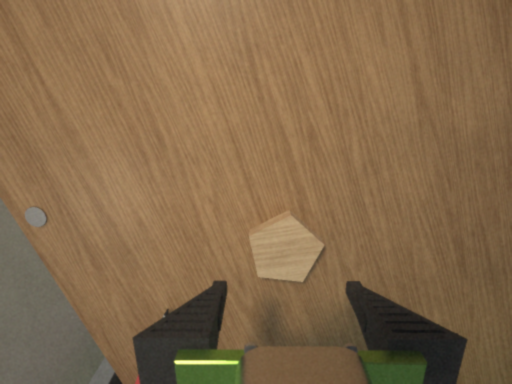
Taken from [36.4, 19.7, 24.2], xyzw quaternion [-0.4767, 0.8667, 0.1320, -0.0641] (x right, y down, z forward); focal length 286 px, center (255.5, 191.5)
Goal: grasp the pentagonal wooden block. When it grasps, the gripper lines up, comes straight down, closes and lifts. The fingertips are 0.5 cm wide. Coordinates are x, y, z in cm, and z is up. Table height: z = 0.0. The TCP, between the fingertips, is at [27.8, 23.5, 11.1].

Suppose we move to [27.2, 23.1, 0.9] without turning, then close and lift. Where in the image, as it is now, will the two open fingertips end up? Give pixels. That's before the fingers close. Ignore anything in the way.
[247, 218] and [319, 218]

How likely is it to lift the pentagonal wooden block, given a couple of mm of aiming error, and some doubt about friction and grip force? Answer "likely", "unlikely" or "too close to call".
unlikely
